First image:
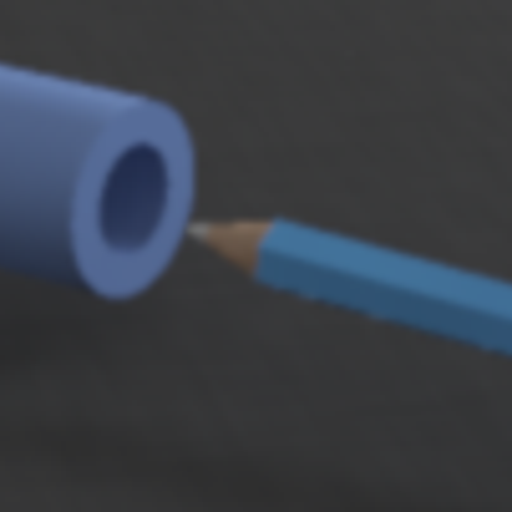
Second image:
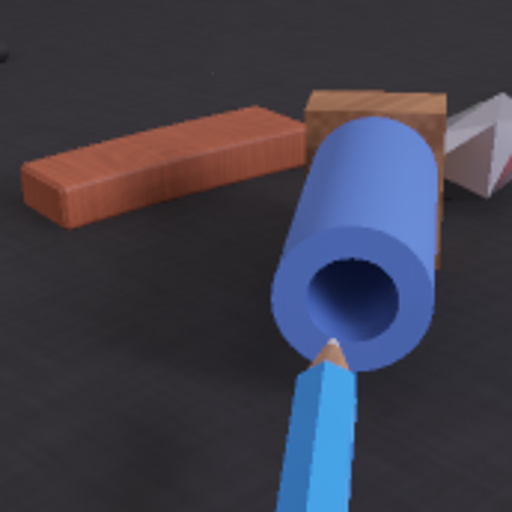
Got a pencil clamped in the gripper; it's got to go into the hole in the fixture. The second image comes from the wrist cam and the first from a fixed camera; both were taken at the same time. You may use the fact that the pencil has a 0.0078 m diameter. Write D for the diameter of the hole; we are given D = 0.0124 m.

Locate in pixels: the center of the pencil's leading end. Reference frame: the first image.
[190, 229]
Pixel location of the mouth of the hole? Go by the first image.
[133, 199]
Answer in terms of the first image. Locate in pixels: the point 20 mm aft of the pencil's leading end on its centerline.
[340, 272]
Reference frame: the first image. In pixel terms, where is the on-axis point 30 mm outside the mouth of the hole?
[353, 252]
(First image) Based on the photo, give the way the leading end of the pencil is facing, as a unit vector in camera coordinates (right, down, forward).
[-0.84, -0.11, 0.53]
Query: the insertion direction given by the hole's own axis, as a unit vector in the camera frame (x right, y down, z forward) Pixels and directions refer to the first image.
[-0.83, -0.06, 0.55]
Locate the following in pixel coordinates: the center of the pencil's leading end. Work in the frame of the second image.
[333, 340]
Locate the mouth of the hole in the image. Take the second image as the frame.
[352, 300]
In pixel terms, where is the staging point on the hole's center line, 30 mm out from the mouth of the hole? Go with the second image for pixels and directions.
[333, 417]
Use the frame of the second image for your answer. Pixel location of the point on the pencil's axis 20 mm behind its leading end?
[322, 429]
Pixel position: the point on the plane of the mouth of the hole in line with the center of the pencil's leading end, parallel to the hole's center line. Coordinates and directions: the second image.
[339, 308]
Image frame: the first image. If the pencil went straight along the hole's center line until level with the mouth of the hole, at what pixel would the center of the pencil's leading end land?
[123, 213]
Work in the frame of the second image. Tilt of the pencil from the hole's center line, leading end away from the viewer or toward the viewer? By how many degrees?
2.2 degrees toward
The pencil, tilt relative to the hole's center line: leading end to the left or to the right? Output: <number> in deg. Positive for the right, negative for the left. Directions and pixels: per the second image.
-1.7
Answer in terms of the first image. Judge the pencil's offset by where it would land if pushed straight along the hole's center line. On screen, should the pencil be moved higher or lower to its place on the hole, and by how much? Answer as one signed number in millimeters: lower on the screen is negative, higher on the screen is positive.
+1.7 mm
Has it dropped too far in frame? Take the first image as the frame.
Yes
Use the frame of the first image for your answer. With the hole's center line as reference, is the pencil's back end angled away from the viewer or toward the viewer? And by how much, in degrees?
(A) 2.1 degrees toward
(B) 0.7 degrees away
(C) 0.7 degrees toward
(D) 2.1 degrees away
D
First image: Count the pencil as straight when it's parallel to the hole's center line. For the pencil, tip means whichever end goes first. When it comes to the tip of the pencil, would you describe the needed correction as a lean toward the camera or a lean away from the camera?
Away
